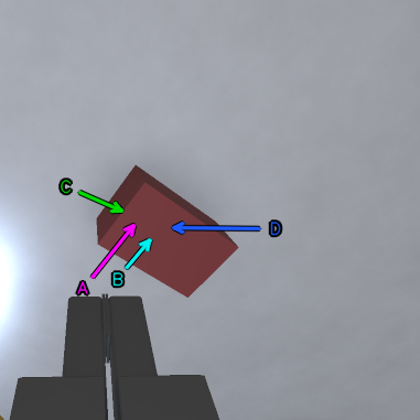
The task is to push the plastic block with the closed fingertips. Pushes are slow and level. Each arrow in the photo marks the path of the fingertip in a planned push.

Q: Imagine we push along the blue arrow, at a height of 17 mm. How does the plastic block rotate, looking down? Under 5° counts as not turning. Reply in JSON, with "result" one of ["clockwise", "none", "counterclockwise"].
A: {"result": "none"}
